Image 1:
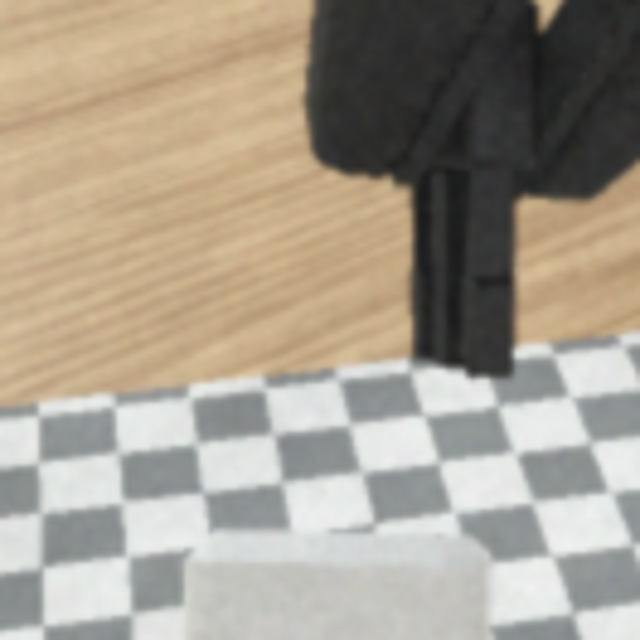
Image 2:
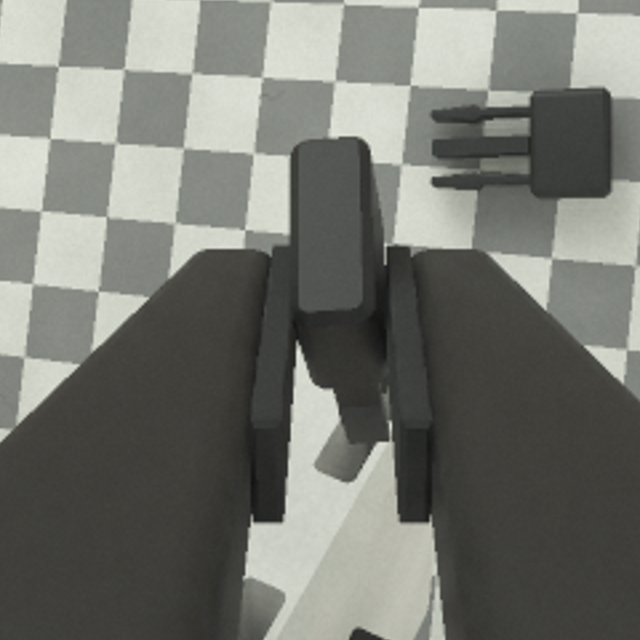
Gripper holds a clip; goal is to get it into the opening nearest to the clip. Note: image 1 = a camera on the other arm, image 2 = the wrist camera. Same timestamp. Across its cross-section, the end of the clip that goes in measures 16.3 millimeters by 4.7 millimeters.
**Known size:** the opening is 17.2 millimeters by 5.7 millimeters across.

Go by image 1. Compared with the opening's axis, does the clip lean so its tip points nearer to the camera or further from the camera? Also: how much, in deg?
14° further
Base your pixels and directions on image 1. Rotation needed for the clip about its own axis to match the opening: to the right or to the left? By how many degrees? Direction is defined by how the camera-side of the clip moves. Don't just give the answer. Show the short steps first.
Across its tip, its midline runs from (439, 369) to (483, 366)
Matched to the opening, that would run from (437, 368) to (485, 368)
So it's rolled about 26° to the right
=> 26° left
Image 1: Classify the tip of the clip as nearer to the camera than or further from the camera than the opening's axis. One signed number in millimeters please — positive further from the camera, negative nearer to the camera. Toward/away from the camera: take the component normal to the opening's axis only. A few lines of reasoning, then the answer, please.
Image 1: tip at (461, 368), opening at (429, 534)
Image 2: tip at (367, 382), opening at (361, 425)
Let g be the gap along the axis, d the offset away from image 1's camera, and s the offset to the right in image 1
s ≈ 2.9 mm
In image 1 it looks 16.6 mm out along the axis: 1.0 g = 16.6
In image 2 it looks 4.8 mm out along the axis: 0.59 g + 0.75 d - 0.31 s = 4.8
Solving: g = 16.6 mm, d = -5.5 mm
=> -5.5
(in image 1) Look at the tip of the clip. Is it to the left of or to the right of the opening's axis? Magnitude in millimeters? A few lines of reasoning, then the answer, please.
Tip at (461, 368), opening at (429, 534)
Gap along the axis ≈ 16.6 mm
Pushed straight in, it lands at (458, 534)
Its miss has a component of 28.5 px to the right
Scale that way ≈ 9.75 px/mm
Offset = 28.5 / 9.75 = 2.9 mm
=> 2.9 mm right
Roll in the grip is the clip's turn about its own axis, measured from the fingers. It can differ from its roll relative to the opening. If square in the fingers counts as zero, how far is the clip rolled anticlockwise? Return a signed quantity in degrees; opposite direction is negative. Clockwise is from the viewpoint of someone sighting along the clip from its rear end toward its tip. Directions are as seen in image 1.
1
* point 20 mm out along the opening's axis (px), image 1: (433, 340)
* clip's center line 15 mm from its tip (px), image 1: (461, 212)
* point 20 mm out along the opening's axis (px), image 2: (363, 321)
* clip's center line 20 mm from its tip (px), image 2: (347, 297)
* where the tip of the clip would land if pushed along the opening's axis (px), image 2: (365, 466)
